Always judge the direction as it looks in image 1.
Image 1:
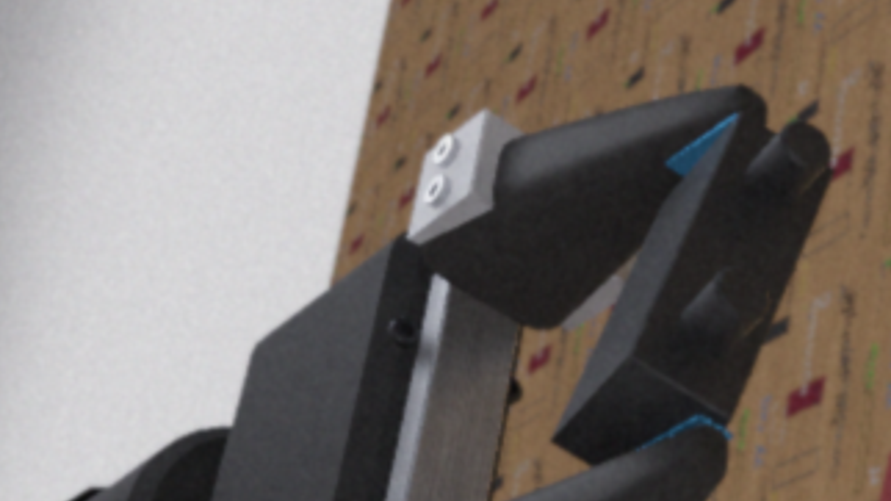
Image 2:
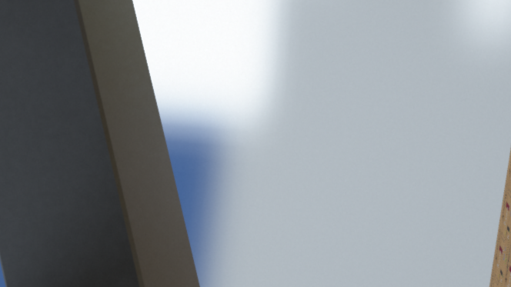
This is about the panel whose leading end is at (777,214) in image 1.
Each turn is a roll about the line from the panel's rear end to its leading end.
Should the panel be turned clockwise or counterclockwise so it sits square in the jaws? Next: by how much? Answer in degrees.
Counterclockwise, 14°
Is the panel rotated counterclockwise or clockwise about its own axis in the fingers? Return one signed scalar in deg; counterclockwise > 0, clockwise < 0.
-14
